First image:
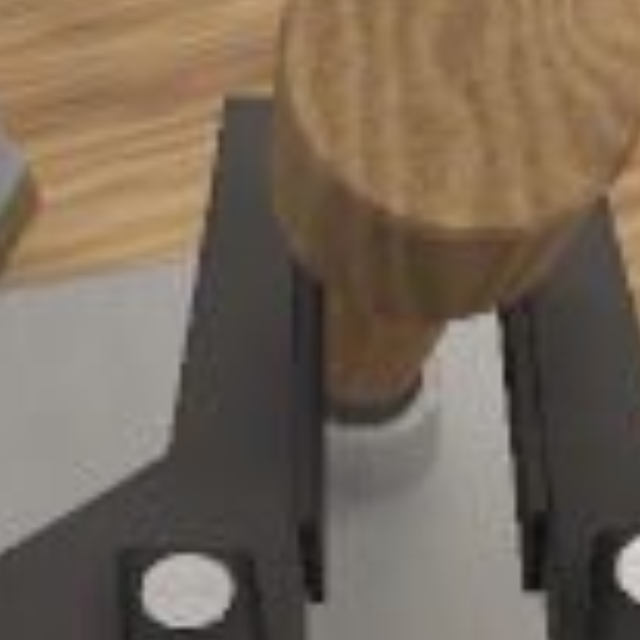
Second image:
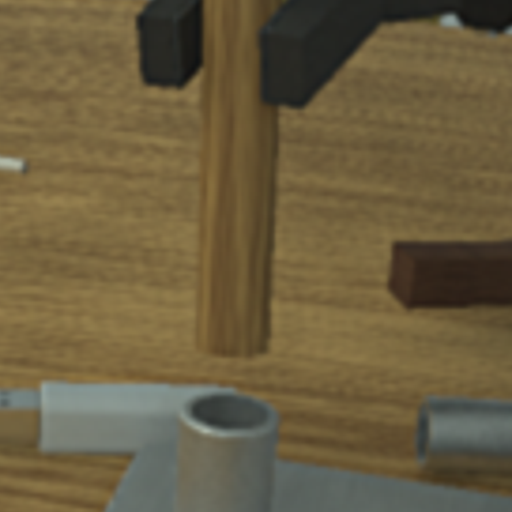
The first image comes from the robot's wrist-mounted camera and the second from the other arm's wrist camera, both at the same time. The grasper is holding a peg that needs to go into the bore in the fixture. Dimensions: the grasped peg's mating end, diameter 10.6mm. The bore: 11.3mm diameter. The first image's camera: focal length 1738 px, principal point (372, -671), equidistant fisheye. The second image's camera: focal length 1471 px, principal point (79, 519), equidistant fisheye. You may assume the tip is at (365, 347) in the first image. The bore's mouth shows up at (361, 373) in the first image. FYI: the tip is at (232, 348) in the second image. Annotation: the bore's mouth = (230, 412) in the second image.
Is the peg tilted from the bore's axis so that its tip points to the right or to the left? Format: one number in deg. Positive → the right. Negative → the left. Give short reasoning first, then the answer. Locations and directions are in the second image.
Tip at (232, 348)
30 mm back along its center line: (239, 135)
If it were straight, that would be at (247, 142)
The difference has a component of 8.9 px to the left
At about 7.45 px/mm, that's 8.9 / 7.45 = 1.2 mm
Its tail end leans asin(1.2 / 30) = 2° that way, so its tip points to the right
=> +2
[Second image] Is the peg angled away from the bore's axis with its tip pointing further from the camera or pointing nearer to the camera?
nearer
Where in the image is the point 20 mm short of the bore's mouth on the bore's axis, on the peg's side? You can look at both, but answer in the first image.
(351, 304)
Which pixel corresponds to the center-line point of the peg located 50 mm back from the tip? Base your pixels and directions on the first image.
(416, 208)
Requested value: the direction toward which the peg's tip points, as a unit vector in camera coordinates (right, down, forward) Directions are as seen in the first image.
[-0.07, 0.70, 0.72]
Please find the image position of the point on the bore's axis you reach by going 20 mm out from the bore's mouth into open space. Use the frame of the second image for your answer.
(241, 281)
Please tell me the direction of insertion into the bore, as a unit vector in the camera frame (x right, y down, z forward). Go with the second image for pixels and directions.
[-0.03, 0.87, 0.50]
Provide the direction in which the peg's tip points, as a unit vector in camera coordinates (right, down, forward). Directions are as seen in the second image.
[-0.01, 0.94, 0.35]
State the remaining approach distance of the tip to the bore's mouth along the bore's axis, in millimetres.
9.5 mm
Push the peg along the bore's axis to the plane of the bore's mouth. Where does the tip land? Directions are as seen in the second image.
(227, 409)
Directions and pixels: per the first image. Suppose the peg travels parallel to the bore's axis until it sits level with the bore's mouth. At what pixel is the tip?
(369, 378)
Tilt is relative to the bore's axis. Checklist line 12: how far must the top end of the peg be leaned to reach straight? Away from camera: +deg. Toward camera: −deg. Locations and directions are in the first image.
9°
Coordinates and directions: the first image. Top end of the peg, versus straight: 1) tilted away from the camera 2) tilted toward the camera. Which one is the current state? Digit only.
2
